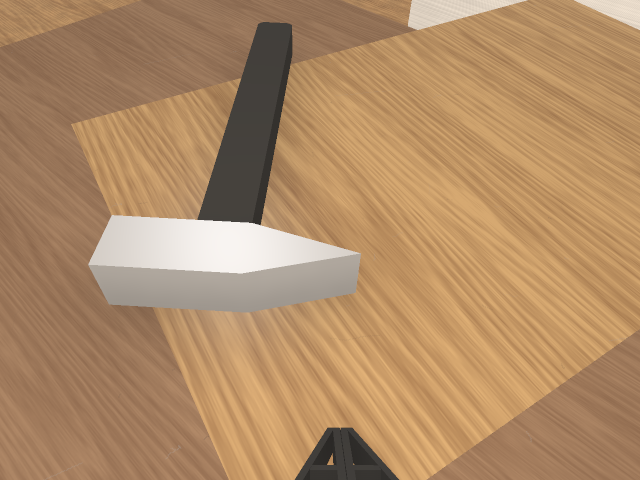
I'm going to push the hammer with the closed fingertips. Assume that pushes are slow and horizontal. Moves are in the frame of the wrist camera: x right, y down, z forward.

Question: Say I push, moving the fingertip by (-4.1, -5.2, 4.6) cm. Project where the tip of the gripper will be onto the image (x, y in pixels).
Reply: (232, 259)

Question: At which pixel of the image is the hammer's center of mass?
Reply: (216, 243)

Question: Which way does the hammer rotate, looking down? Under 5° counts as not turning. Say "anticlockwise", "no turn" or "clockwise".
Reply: no turn
